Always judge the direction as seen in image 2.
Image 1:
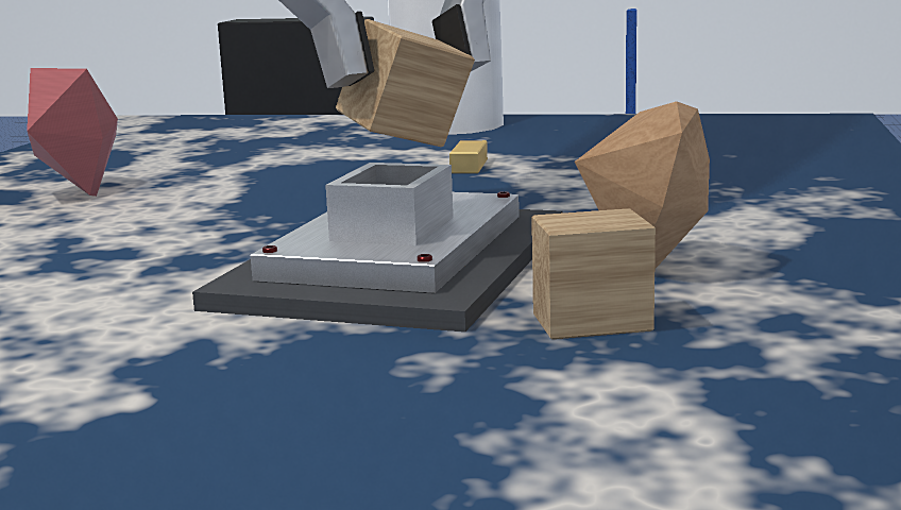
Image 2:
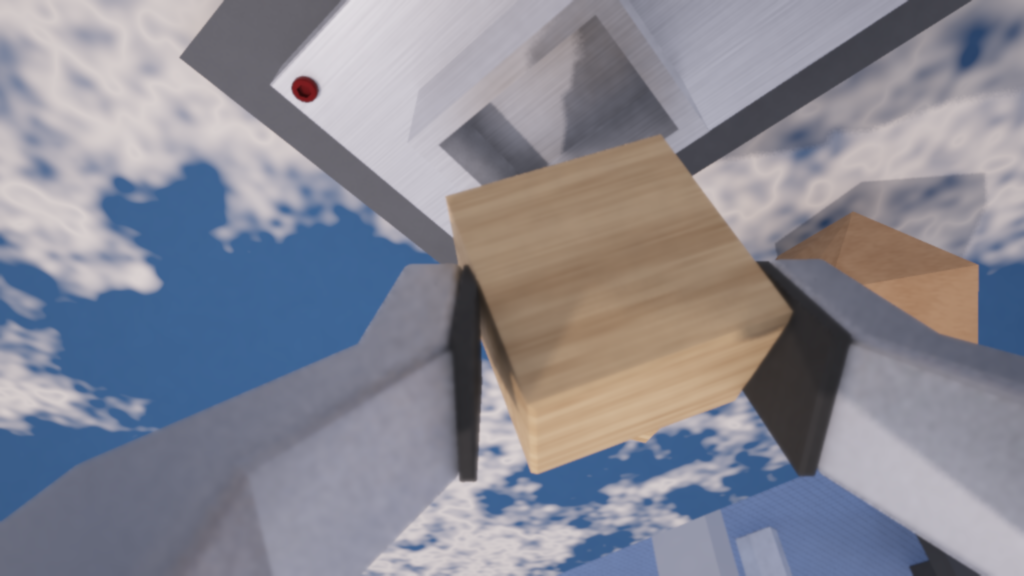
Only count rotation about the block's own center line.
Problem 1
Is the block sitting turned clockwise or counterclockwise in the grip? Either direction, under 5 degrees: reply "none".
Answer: none
